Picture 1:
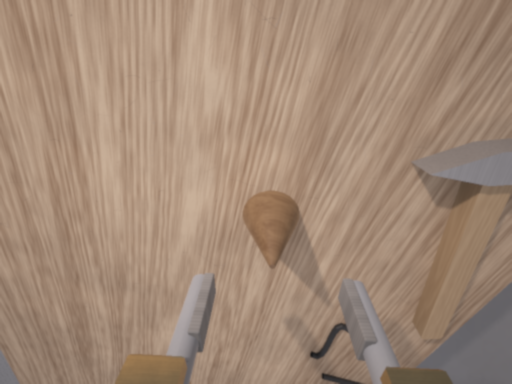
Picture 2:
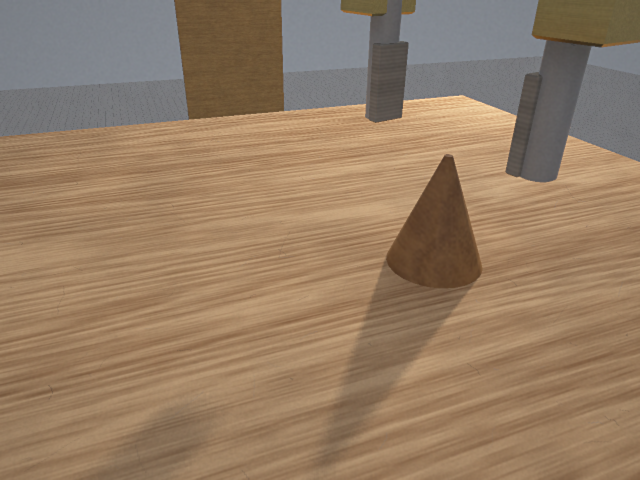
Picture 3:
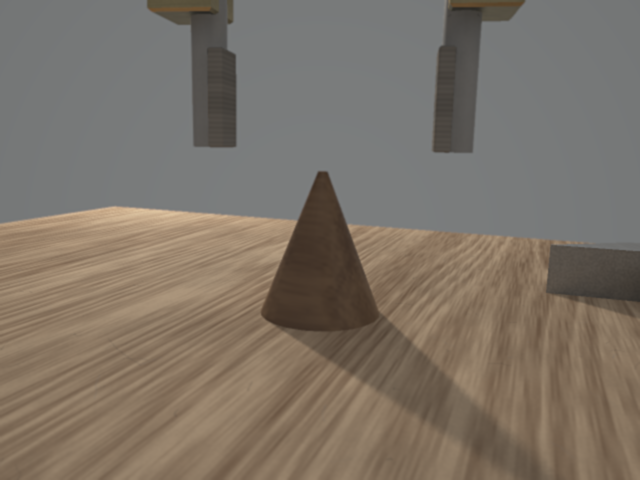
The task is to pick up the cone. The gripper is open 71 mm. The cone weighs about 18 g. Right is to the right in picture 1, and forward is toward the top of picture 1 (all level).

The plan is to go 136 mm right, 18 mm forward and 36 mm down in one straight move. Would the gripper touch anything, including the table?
Yes.
